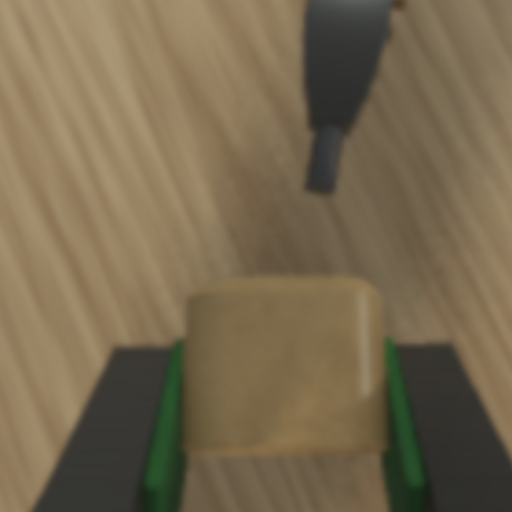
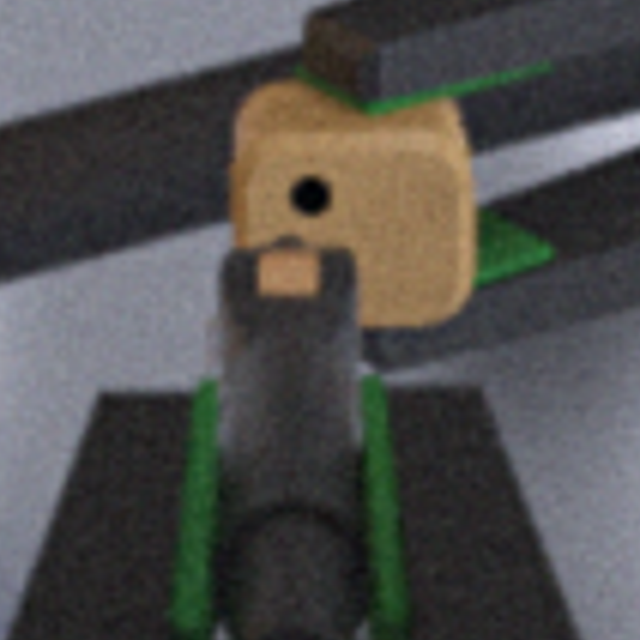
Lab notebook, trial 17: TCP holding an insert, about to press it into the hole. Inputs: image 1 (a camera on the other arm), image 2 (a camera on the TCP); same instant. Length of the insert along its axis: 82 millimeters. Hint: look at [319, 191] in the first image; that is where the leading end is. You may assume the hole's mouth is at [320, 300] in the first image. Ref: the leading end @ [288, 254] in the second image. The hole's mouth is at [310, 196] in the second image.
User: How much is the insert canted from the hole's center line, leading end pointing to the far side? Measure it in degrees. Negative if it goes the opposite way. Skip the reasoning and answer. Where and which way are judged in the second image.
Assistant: 10.7

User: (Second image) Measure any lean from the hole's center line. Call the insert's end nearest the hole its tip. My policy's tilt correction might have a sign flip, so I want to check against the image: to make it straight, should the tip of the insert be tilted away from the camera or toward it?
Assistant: The tip should be tilted toward the camera.

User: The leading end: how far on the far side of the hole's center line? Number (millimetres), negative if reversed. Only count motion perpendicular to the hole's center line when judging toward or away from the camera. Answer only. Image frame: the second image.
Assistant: -0.2

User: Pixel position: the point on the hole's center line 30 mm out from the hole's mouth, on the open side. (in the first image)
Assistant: [315, 63]

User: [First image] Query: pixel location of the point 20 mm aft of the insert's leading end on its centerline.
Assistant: [342, 47]

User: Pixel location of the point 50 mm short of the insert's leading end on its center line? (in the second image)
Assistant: [290, 453]

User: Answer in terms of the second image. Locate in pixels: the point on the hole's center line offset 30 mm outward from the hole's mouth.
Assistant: [316, 342]

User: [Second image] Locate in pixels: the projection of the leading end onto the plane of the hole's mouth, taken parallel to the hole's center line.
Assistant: [287, 195]

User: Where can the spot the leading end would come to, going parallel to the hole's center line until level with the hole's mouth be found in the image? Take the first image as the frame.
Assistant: [321, 304]
